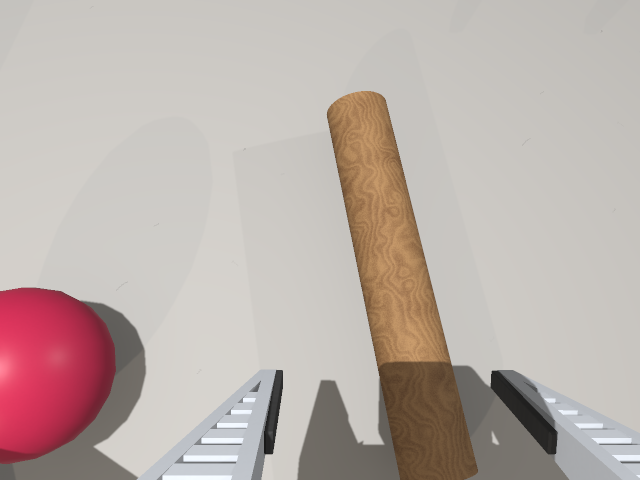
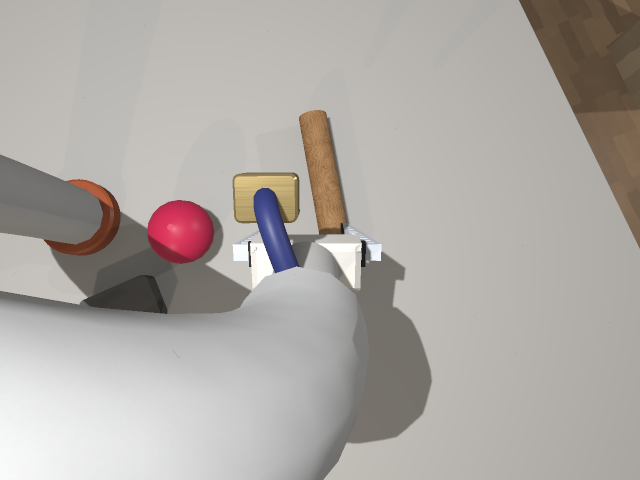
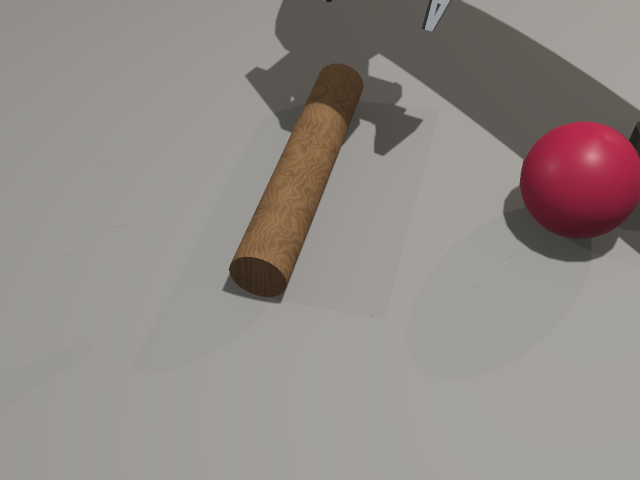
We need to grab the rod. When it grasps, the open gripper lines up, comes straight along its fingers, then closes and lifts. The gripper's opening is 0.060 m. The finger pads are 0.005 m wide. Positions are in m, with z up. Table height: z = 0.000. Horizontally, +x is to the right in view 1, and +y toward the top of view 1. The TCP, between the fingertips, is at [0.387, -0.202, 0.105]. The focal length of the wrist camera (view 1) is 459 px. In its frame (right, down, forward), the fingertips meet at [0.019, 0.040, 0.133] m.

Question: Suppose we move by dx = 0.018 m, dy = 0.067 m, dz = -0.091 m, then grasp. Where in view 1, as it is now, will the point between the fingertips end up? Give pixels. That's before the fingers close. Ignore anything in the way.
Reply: [387, 247]

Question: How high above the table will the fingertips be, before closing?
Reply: 0.014 m

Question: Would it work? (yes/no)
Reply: yes
